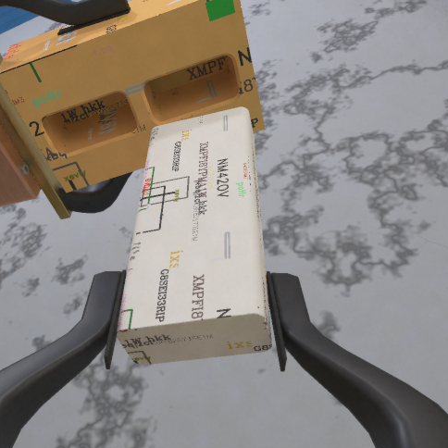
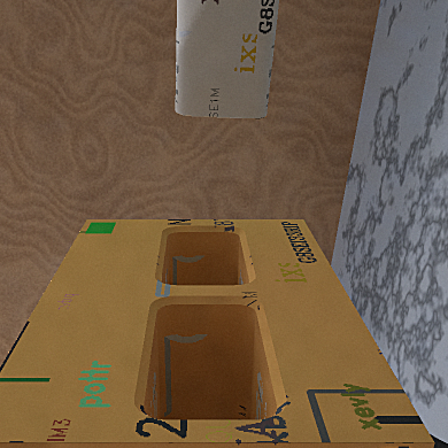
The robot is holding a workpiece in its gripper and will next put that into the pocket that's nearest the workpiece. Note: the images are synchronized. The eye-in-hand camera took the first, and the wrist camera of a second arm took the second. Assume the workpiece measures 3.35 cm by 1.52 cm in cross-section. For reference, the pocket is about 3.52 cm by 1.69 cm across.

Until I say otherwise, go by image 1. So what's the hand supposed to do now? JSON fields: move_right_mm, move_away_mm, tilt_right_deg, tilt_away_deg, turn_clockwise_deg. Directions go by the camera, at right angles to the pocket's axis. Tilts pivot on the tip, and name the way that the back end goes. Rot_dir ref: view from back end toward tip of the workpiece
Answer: {"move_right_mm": 0.4, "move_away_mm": -2.6, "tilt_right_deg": 9, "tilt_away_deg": -3, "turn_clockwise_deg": -1}
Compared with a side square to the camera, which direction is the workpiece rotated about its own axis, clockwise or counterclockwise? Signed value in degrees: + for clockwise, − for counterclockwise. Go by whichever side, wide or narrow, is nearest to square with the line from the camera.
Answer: -17
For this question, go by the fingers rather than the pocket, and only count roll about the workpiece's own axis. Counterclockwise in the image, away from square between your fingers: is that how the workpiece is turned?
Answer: Yes
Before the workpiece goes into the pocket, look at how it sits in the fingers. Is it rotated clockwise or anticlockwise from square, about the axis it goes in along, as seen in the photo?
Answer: It's rotated anticlockwise from square.
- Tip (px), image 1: (202, 136)
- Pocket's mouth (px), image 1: (192, 91)
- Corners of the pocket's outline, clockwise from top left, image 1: (141, 84), (231, 53), (241, 96), (156, 125)
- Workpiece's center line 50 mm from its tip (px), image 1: (198, 239)
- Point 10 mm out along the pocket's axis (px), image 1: (195, 102)
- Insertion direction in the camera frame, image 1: [-0.11, -0.69, 0.71]
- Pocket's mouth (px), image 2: (204, 251)
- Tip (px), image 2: (219, 91)
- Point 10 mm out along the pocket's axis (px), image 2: (204, 204)
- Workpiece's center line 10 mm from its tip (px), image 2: (223, 30)
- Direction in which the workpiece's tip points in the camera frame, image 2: [-0.04, 0.79, 0.61]
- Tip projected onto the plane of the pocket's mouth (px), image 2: (216, 252)
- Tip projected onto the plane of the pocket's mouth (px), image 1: (192, 97)
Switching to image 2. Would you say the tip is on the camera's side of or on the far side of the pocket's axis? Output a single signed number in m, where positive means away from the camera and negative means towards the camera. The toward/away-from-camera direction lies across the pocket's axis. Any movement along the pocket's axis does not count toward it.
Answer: -0.0004
